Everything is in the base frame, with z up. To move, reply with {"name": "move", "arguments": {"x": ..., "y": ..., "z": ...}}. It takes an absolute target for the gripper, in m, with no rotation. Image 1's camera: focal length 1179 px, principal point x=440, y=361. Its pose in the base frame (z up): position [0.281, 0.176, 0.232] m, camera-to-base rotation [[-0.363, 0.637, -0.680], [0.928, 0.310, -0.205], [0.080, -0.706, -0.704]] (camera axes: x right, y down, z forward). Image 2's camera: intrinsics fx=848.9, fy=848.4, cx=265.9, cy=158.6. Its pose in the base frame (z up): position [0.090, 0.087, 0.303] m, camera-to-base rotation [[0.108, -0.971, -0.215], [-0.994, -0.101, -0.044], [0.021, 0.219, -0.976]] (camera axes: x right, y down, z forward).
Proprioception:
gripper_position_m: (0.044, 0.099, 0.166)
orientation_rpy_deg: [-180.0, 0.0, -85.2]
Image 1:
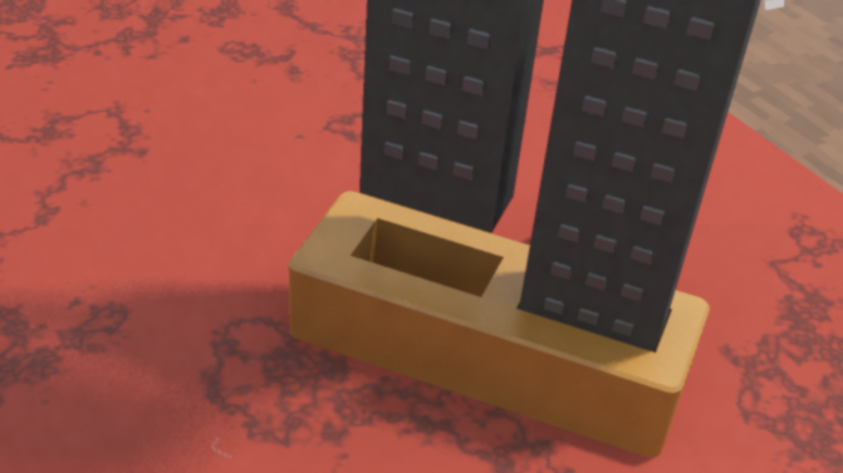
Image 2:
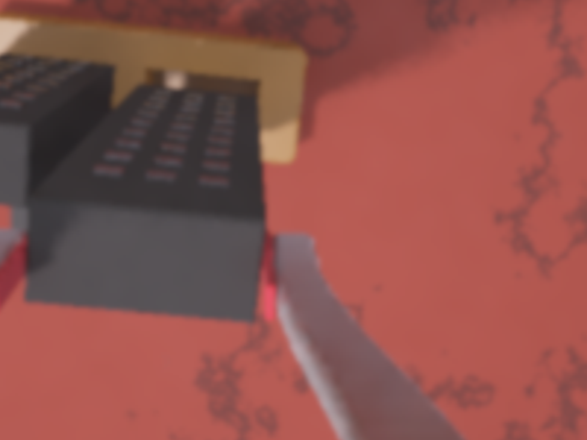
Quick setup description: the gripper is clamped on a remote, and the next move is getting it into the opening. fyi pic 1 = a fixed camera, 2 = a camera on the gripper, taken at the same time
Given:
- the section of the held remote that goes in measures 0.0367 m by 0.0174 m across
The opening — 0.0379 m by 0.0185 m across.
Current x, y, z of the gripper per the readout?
(0.044, 0.099, 0.166)

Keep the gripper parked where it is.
{"name": "move", "arguments": {"x": 0.044, "y": 0.099, "z": 0.166}}
